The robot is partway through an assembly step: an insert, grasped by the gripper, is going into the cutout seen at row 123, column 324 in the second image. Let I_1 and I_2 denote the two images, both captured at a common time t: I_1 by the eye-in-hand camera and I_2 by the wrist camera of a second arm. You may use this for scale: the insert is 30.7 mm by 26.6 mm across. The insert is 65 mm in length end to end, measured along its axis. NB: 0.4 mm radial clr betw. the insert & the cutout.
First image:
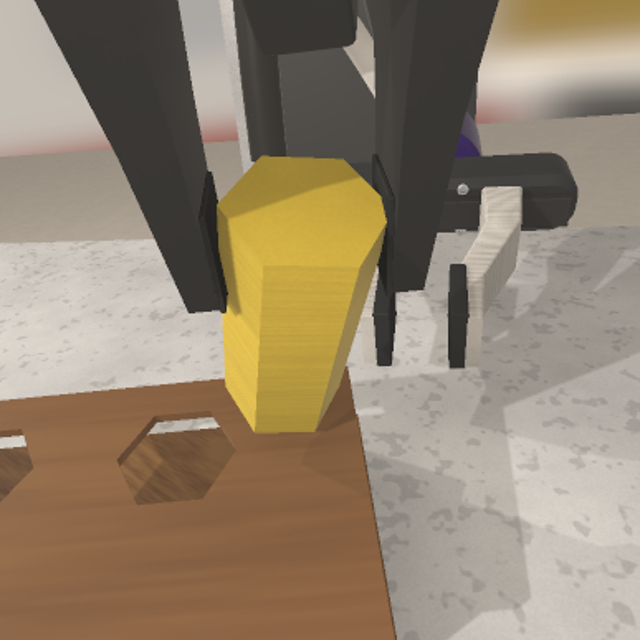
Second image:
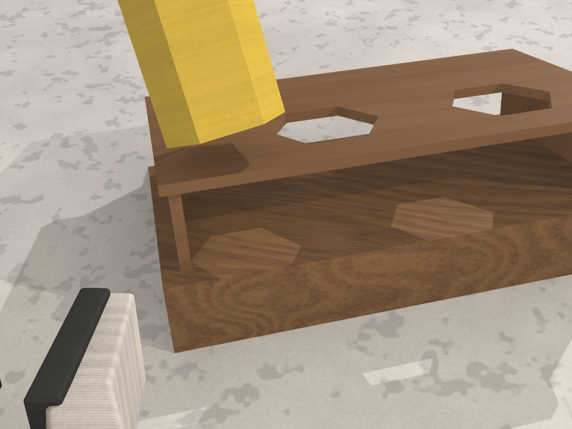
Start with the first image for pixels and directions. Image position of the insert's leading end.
[283, 386]
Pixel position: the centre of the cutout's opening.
[176, 454]
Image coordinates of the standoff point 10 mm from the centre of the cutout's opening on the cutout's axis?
[167, 430]
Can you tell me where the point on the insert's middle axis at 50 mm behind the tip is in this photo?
[299, 264]
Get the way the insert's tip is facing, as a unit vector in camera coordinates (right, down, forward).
[-0.09, 0.58, 0.81]
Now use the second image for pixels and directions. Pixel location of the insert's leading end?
[226, 129]
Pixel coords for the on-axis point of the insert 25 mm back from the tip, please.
[195, 29]
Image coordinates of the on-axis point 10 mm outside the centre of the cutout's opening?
[323, 88]
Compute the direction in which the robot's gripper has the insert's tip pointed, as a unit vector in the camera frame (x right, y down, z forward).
[0.28, 0.93, 0.24]
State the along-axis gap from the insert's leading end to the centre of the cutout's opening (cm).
0.7 cm
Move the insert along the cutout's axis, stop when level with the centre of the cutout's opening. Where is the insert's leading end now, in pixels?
[229, 156]
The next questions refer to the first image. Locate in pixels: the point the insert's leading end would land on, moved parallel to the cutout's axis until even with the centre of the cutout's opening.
[285, 403]
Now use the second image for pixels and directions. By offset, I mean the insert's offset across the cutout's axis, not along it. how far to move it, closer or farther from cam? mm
farther, 19 mm
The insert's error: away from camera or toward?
Toward the camera.
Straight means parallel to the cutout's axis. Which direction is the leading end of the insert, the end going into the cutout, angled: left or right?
right
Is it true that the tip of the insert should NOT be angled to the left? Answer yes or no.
no
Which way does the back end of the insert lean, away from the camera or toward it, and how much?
Away from the camera, 13 degrees.
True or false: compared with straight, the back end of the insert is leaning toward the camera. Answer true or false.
false
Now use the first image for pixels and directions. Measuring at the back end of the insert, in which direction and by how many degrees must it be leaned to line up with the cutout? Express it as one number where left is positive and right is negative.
+5°
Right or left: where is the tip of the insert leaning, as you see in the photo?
left
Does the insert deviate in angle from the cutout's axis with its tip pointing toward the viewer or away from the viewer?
Away
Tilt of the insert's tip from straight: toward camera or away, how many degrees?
Away, 16°
